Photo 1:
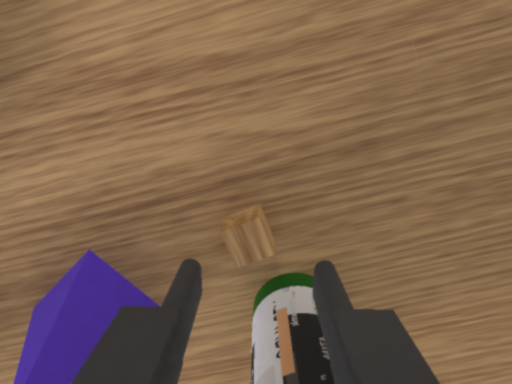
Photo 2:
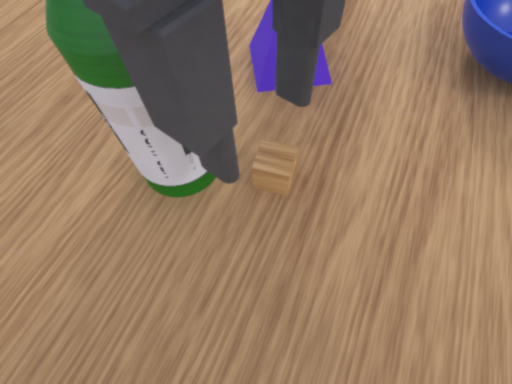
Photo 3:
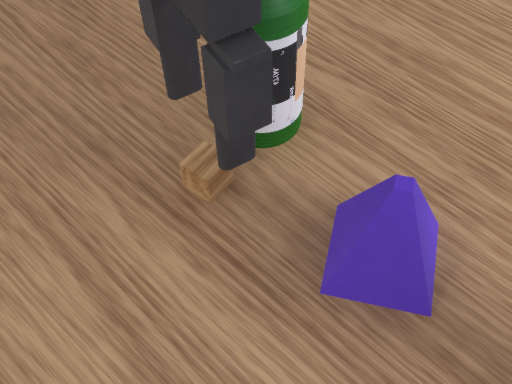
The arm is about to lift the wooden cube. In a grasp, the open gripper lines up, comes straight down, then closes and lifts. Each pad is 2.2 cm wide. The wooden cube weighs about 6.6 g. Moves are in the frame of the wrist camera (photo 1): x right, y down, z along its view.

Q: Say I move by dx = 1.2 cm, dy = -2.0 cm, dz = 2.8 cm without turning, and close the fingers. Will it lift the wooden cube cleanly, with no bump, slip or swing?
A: No.
